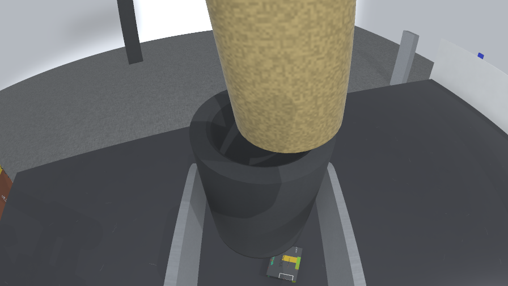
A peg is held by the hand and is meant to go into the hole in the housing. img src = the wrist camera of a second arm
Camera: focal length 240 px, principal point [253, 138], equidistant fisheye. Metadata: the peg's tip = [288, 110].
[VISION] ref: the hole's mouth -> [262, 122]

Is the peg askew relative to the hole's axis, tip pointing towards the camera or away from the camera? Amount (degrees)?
Away, 4.1 degrees
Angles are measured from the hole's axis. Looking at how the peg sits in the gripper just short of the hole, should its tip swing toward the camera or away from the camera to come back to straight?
Its tip should swing 4.1° toward the camera.
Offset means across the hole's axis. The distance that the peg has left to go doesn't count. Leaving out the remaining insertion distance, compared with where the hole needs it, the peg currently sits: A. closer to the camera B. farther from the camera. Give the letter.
A
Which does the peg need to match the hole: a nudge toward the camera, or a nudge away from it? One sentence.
It needs a nudge away from the camera.
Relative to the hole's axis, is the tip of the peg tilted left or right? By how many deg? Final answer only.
Right, 6.9 degrees
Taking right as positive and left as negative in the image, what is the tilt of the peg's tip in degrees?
6.9°
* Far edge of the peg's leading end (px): [288, 79]
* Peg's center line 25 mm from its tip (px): [284, 30]
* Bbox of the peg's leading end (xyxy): [235, 79, 342, 153]
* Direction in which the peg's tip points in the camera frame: [0.13, 0.66, 0.74]
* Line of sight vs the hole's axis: 49.2 degrees
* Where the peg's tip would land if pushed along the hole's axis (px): [286, 128]
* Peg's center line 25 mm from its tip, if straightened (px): [296, 28]
